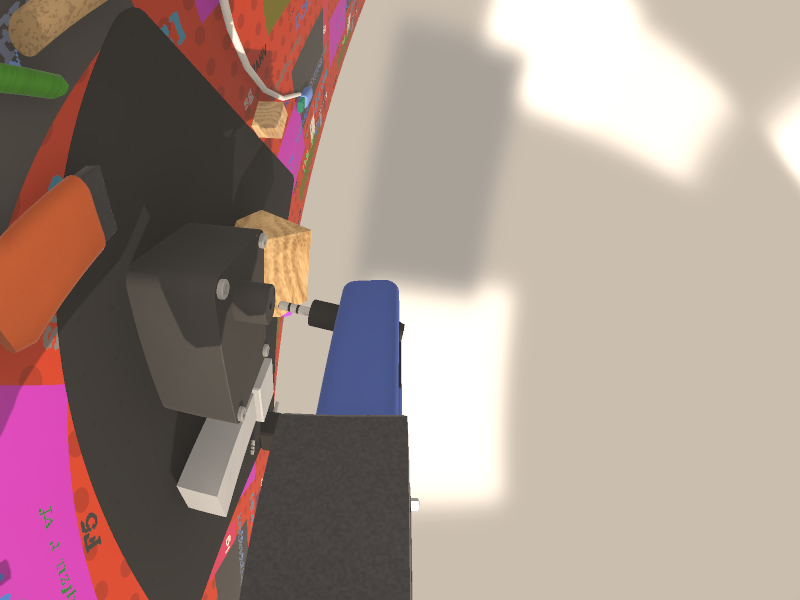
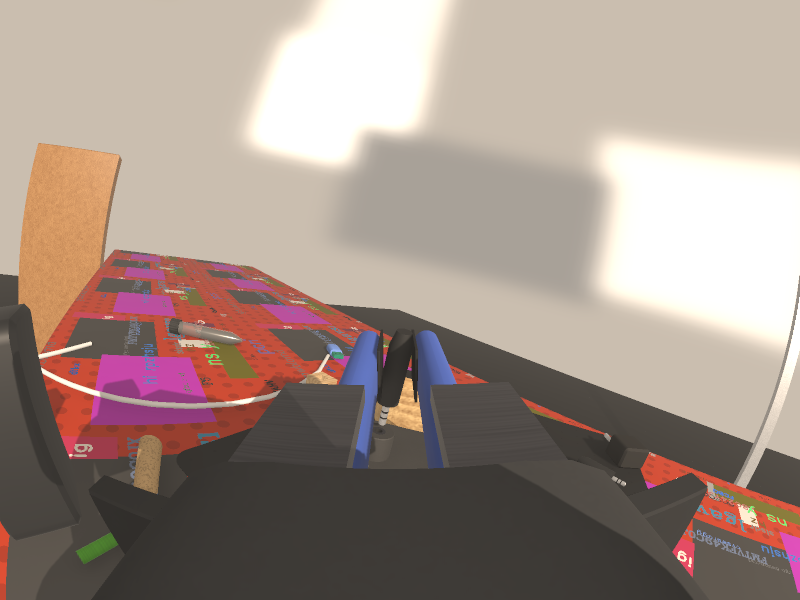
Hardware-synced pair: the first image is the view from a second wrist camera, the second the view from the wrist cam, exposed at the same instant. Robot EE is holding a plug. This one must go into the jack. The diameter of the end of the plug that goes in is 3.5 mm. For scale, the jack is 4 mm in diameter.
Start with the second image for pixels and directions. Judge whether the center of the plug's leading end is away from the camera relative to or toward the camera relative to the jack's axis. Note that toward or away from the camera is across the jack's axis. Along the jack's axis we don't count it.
Away

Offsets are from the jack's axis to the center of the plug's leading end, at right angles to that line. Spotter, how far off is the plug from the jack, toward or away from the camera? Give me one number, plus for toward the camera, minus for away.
-2 mm

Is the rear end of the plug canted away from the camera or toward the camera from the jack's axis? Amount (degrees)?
Toward, 9 deg

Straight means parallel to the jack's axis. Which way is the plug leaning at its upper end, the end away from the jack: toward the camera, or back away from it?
Toward the camera

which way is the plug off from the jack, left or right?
right

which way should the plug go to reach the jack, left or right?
left
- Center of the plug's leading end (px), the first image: (279, 304)
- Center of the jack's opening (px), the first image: (270, 304)
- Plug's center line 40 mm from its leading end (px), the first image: (377, 327)
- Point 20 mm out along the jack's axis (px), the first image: (320, 311)
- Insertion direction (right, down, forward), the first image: [-0.98, -0.12, -0.14]
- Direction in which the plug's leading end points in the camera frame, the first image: [-0.98, -0.21, -0.01]
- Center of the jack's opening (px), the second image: (378, 430)
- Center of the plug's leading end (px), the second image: (381, 424)
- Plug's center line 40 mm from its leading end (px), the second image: (399, 352)
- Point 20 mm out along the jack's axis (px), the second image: (387, 394)
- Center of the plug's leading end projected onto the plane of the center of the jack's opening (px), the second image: (380, 429)
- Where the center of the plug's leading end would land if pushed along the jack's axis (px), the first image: (272, 303)

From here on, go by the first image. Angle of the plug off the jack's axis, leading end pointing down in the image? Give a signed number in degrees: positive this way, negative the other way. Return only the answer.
-6

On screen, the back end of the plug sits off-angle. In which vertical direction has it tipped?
Down
